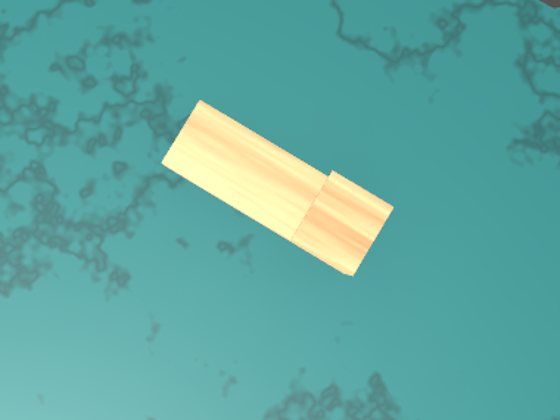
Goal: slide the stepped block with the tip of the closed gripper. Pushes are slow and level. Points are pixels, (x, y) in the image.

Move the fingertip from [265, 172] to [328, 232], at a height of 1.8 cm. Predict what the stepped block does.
It slides along with almost no turn.
